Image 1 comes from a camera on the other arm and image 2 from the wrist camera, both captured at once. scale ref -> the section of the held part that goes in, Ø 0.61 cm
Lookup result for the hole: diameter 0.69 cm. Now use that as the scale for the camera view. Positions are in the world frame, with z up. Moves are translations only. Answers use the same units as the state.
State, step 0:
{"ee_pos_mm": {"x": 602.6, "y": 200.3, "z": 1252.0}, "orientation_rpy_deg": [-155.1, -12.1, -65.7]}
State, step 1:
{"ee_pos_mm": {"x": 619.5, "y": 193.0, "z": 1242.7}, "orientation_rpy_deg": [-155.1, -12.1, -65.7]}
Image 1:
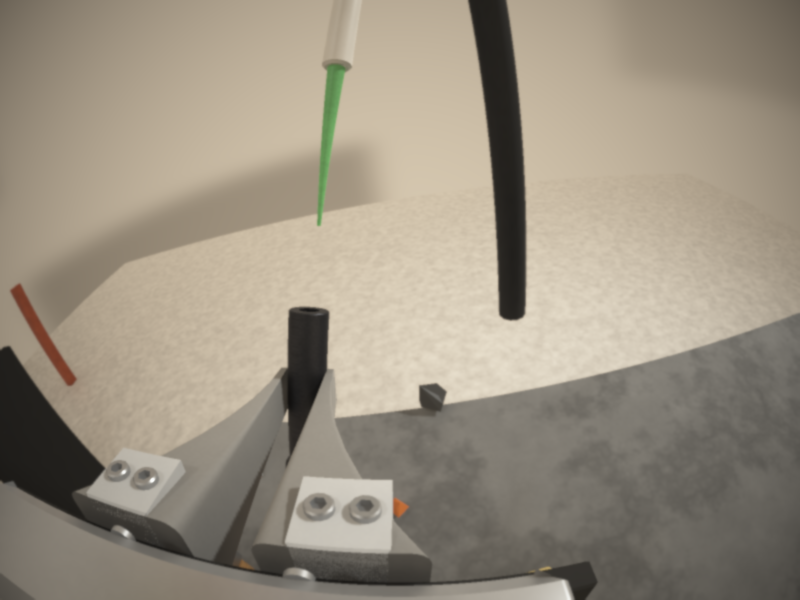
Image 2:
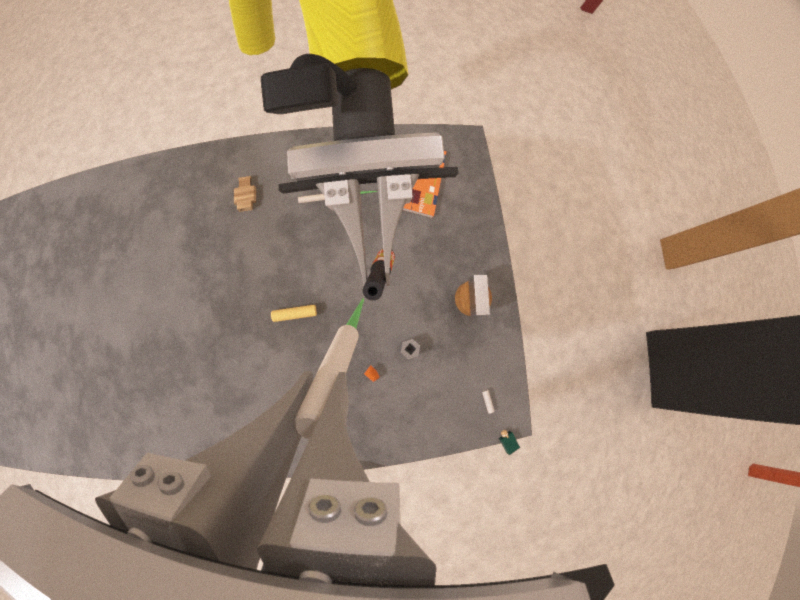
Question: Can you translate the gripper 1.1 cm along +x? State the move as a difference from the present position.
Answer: {"x": 11.0, "y": 0.0, "z": 0.0}
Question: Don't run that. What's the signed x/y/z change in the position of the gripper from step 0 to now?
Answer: {"x": 16.9, "y": -7.3, "z": -9.3}
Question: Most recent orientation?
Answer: [-155.1, -12.1, -65.7]
